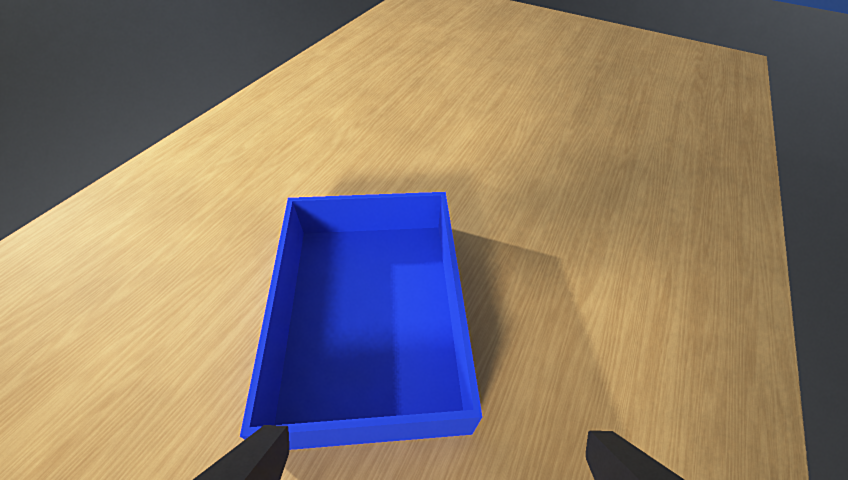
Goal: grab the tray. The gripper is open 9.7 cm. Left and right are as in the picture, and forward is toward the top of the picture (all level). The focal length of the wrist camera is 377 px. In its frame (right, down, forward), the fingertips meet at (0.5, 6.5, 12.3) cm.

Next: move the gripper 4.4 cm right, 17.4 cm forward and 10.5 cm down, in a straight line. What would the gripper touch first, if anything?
The tray
